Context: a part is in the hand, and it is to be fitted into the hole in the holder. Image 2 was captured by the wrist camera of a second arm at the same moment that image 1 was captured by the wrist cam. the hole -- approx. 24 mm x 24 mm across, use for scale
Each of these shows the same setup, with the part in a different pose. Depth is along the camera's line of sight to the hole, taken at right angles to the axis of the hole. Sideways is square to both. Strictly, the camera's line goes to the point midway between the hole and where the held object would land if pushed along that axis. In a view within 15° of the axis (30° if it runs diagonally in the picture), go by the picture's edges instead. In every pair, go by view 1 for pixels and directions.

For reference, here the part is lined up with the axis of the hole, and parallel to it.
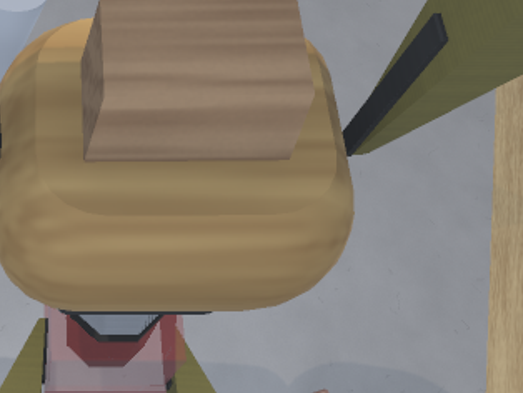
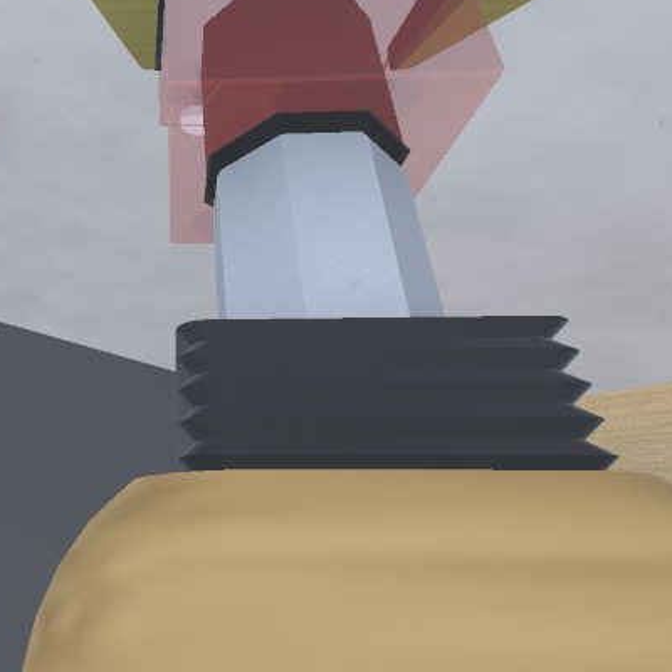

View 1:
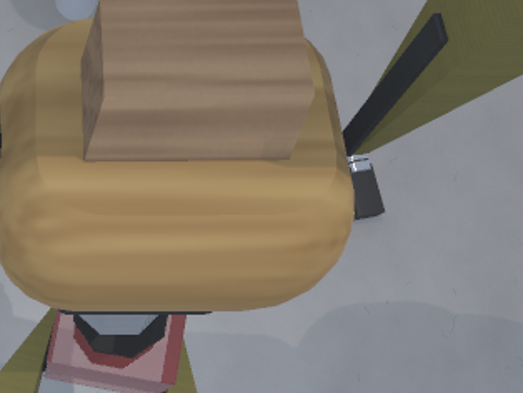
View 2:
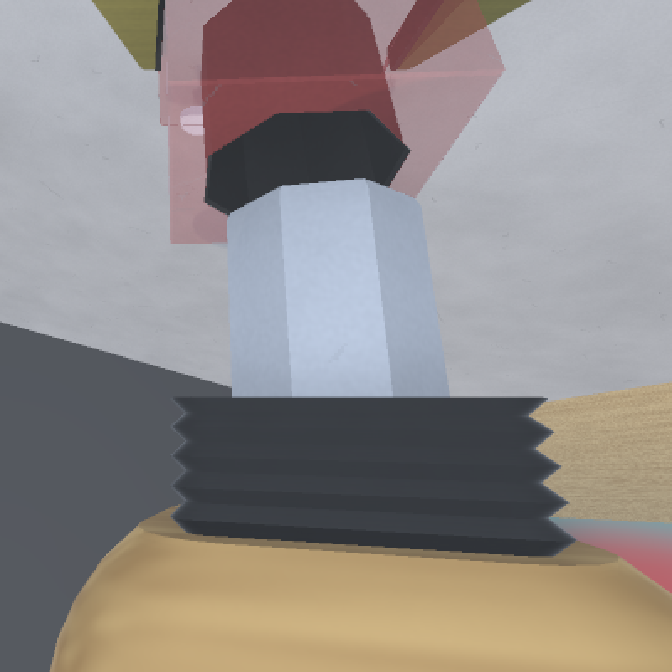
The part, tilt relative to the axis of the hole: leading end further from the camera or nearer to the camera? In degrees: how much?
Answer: 9 deg nearer
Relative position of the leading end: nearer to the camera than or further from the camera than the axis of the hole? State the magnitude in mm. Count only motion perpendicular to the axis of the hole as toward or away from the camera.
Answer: 2.1 mm further
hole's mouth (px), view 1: [121, 310]

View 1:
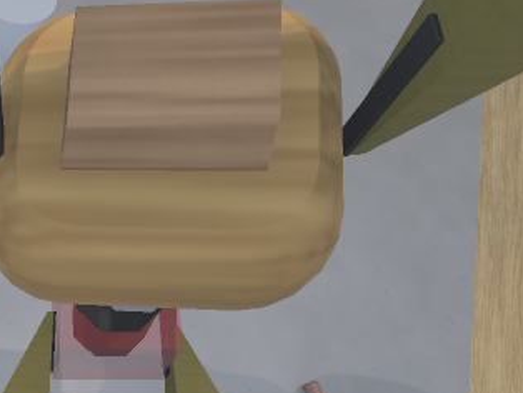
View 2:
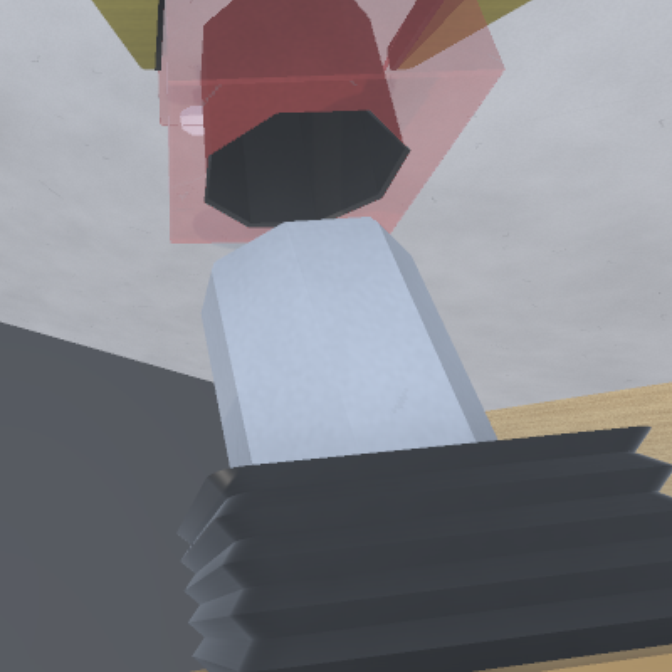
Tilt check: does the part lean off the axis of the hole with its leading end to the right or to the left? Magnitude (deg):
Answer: 4 deg right
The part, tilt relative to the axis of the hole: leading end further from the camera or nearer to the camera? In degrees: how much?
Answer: 9 deg further
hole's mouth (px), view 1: [118, 292]

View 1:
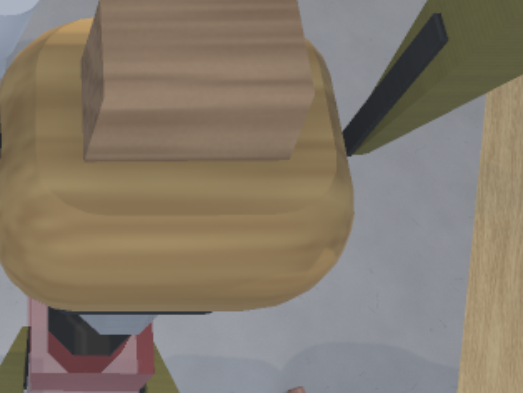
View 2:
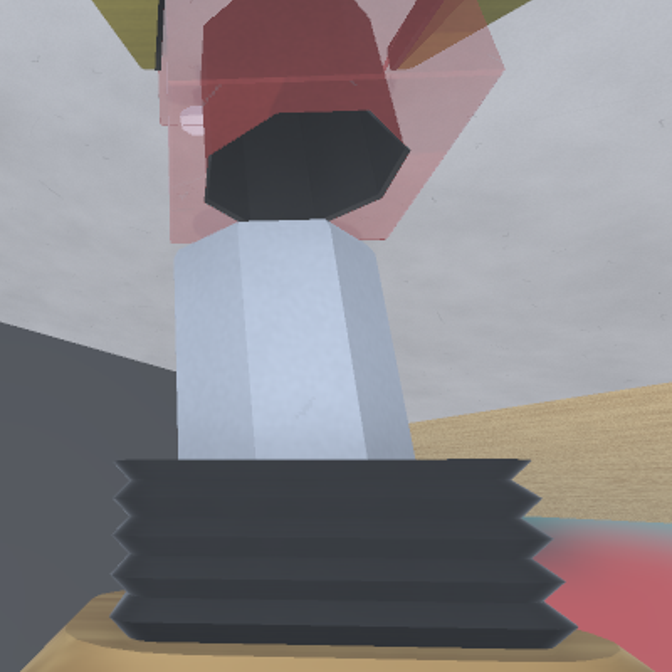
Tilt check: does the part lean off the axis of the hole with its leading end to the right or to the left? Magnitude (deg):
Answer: 1 deg right
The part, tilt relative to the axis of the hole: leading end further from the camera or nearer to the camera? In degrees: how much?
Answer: 2 deg nearer
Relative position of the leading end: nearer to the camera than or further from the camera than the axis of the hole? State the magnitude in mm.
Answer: 2.4 mm further
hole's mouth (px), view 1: [91, 313]
